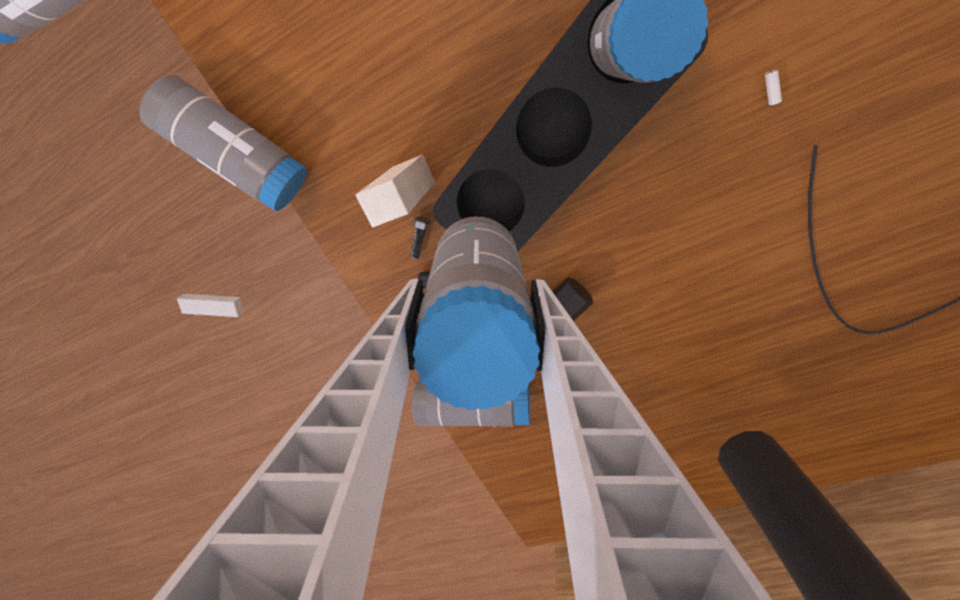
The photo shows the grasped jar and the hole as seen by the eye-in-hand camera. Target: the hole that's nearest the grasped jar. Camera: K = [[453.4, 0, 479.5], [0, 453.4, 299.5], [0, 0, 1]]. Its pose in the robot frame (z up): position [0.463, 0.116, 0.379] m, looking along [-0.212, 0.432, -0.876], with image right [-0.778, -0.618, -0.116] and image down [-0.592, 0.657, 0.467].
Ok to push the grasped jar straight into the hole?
Not yet. Tilt the grasped jar's tail end 5° left and 6° to the far side, pivoting on its leading end. Then slide it straight in.

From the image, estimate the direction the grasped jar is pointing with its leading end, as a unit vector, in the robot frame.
[0.05, 0.13, -0.99]

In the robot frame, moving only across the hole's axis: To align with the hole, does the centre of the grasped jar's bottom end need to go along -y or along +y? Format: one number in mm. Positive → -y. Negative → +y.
0

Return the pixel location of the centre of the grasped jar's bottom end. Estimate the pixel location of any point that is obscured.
(476, 255)

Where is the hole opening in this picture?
(490, 204)

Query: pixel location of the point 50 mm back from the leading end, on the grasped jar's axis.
(476, 292)

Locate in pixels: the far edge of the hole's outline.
(480, 234)

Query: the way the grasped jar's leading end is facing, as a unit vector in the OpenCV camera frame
[-0.01, -0.40, 0.92]

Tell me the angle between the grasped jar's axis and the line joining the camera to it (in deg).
18°

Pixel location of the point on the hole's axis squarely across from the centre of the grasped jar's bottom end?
(473, 252)

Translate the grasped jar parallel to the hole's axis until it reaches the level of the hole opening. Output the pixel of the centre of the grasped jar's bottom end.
(492, 205)
